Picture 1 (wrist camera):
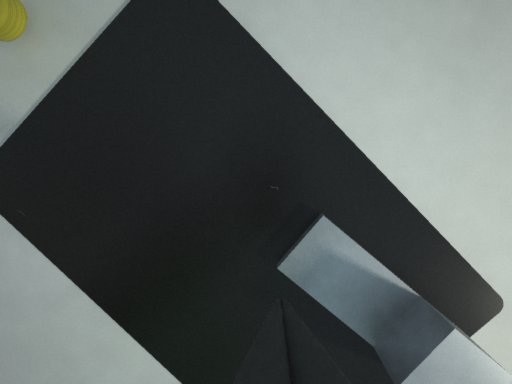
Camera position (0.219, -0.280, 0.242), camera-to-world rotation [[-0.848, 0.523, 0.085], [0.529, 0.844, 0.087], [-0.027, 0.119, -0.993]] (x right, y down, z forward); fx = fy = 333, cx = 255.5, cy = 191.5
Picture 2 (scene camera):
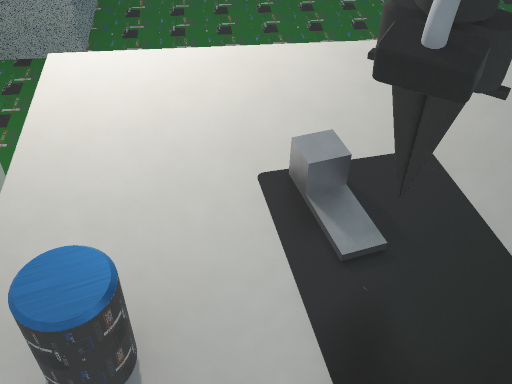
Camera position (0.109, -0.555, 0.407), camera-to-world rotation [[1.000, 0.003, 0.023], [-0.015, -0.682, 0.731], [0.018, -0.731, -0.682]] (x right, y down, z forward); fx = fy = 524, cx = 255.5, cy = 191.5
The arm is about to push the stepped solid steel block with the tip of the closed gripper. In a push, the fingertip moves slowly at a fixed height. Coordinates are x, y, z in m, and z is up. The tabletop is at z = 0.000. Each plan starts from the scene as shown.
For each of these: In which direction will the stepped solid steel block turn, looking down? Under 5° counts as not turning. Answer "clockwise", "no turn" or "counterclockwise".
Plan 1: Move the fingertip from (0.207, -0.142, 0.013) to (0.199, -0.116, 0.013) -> no turn
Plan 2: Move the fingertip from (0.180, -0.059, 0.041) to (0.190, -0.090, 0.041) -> no turn
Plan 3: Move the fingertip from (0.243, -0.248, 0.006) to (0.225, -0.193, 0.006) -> no turn
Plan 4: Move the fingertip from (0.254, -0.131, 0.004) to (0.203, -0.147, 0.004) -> clockwise
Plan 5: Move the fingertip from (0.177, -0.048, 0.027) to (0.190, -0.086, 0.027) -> no turn
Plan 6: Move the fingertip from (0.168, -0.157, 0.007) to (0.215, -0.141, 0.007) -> counterclockwise
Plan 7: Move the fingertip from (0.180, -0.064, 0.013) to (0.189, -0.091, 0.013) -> no turn
